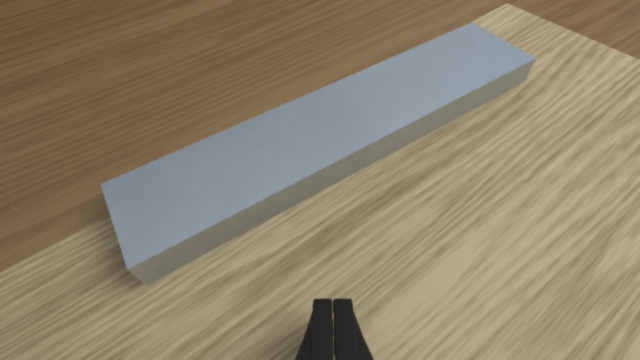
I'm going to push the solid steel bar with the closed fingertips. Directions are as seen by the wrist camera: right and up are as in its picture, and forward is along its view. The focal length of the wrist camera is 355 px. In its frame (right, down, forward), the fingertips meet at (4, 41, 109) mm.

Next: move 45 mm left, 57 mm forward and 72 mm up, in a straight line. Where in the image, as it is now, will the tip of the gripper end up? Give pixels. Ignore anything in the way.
(232, 113)

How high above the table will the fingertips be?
10 mm

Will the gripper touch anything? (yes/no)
yes

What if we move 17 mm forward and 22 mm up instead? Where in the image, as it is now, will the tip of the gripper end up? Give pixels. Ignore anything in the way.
(331, 235)
